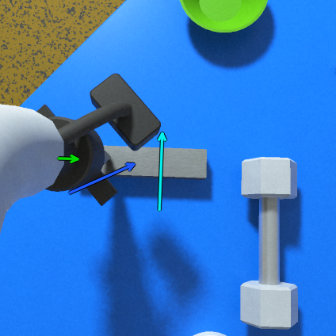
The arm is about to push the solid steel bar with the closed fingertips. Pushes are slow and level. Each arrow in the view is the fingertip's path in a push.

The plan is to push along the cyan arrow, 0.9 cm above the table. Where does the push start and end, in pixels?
From [159, 209] to [162, 133]

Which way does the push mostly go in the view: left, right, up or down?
up

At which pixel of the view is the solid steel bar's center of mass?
[140, 162]

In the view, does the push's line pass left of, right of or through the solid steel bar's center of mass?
Right of it

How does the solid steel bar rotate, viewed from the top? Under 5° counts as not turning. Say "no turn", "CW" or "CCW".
CCW
